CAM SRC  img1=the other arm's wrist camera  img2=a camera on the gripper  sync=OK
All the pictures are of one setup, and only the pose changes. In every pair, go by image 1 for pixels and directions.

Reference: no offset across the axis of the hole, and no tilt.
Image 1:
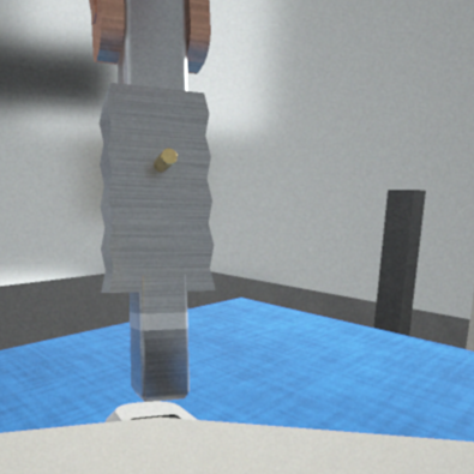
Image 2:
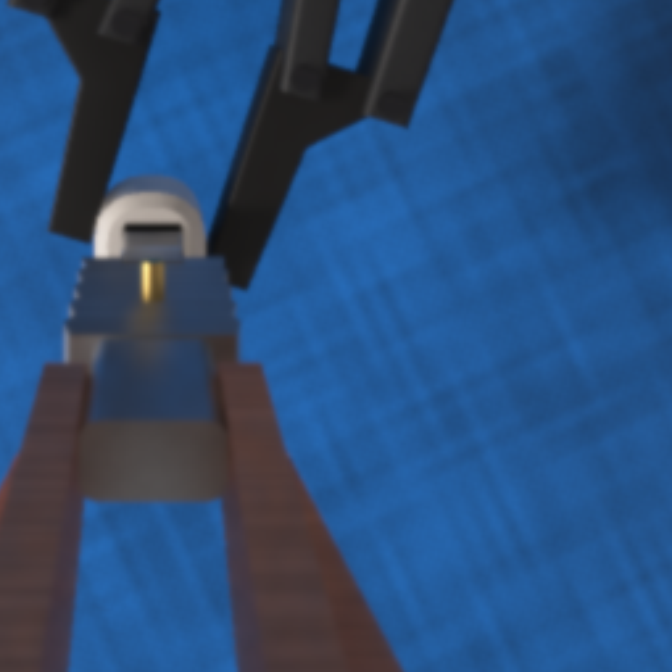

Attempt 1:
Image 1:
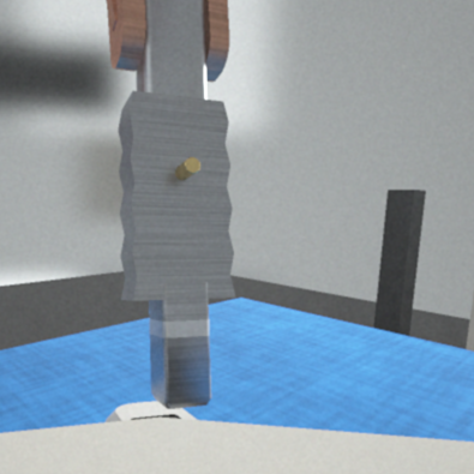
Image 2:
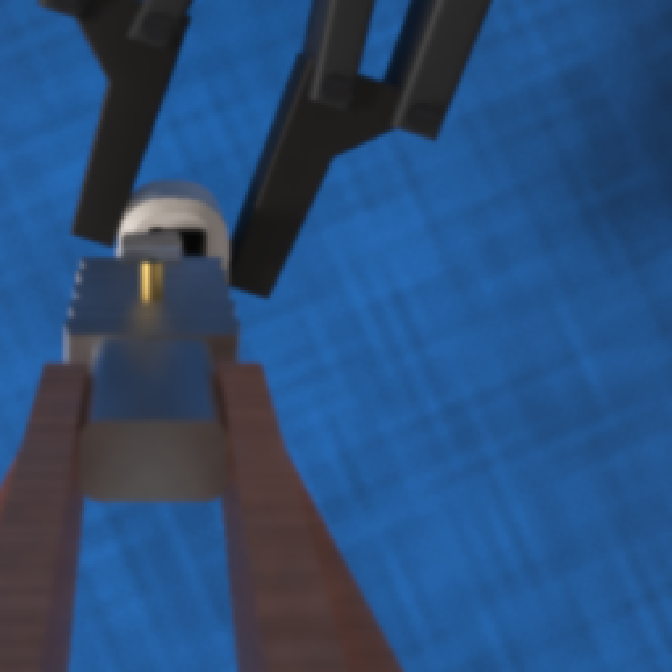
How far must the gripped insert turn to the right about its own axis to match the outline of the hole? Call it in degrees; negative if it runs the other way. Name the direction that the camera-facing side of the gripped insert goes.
-2
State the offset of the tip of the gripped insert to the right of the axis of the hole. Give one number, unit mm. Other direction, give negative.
3.9
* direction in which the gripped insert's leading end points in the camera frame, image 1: [0.02, 1.00, -0.07]

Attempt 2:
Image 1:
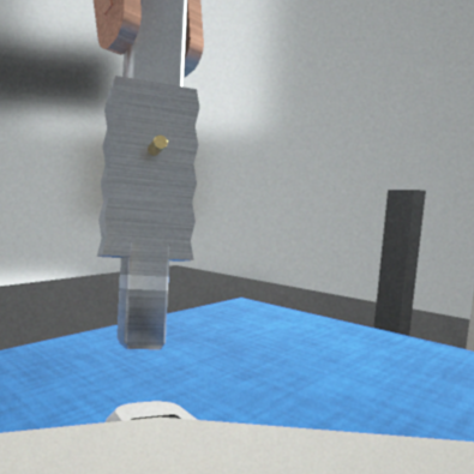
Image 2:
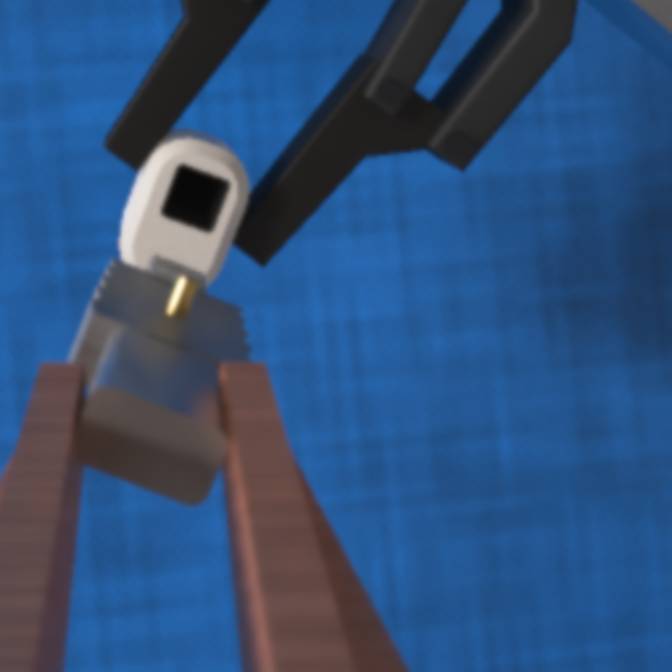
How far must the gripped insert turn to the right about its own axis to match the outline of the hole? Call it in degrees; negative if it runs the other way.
1
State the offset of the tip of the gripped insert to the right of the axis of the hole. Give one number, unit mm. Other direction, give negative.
-3.7
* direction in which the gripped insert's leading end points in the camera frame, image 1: [-0.05, 1.00, -0.05]

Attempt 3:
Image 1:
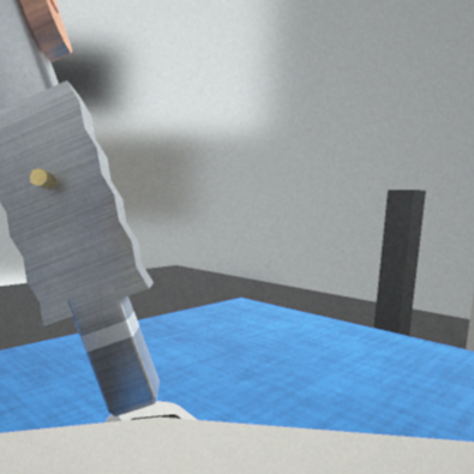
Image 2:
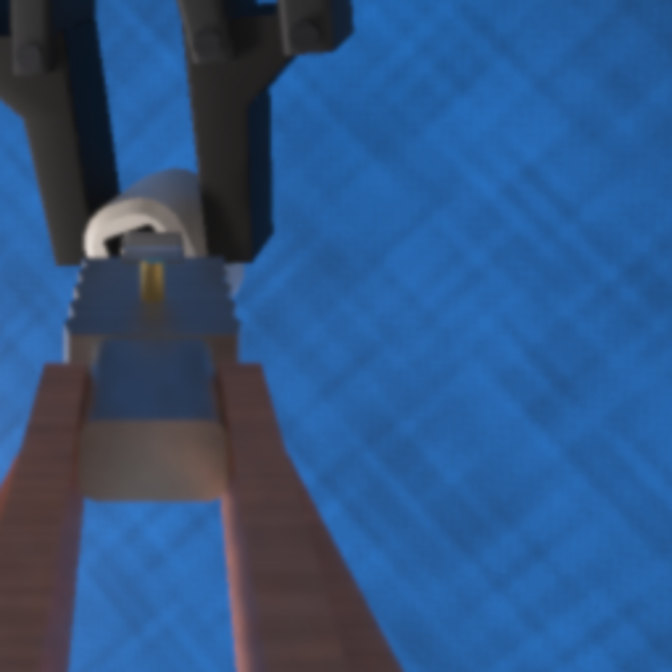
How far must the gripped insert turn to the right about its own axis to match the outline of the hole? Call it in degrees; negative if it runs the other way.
23
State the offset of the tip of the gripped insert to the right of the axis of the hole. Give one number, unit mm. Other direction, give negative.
-4.2
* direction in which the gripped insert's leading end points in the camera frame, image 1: [0.35, 0.94, 0.00]
